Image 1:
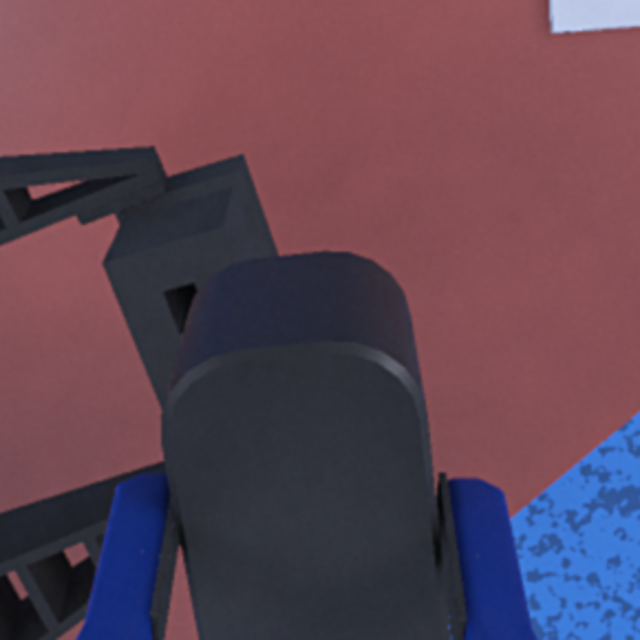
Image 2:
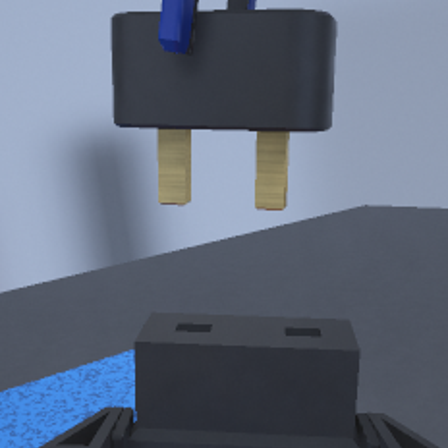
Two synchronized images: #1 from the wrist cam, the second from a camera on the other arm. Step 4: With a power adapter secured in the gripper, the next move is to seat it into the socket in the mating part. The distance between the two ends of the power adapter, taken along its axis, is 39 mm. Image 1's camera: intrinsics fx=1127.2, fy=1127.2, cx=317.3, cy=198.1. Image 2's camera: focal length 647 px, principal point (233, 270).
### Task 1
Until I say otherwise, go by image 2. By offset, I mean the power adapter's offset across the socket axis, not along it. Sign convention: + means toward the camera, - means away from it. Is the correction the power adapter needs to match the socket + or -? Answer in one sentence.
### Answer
The correction is +.

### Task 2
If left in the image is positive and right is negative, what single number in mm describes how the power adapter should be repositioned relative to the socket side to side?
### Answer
-6.0 mm

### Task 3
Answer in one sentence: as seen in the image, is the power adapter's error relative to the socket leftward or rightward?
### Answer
Its error is leftward.

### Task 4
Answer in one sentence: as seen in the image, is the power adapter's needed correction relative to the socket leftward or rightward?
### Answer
Its needed correction is rightward.
